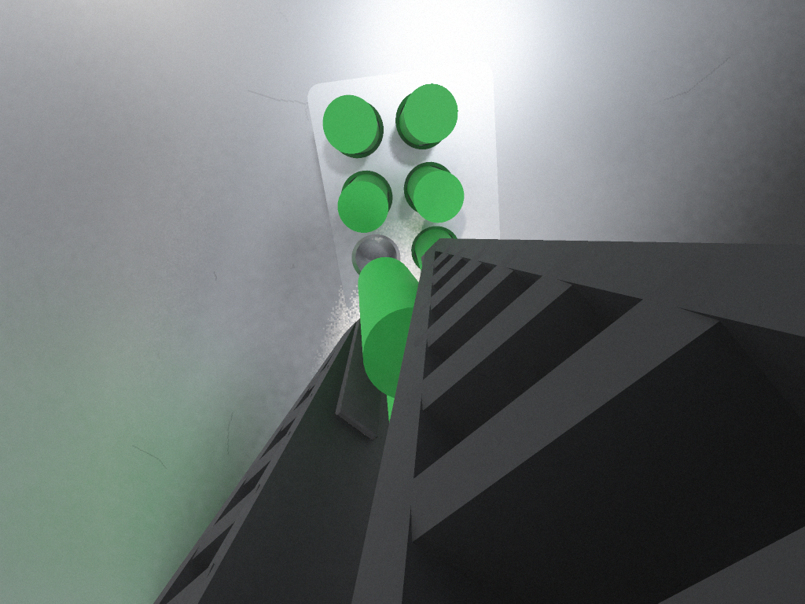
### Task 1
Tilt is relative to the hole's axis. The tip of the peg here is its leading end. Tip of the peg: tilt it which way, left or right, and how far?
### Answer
5° to the right
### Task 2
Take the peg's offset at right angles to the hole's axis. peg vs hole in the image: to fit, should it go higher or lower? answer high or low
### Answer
low
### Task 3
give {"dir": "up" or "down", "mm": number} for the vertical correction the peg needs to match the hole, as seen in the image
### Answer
{"dir": "down", "mm": 4.1}
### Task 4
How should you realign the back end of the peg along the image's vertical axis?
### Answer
Tilt it down
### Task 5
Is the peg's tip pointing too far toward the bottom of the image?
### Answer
Yes
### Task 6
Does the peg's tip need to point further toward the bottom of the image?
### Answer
No
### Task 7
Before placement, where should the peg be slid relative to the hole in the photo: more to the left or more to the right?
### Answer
It should be slid more to the left.
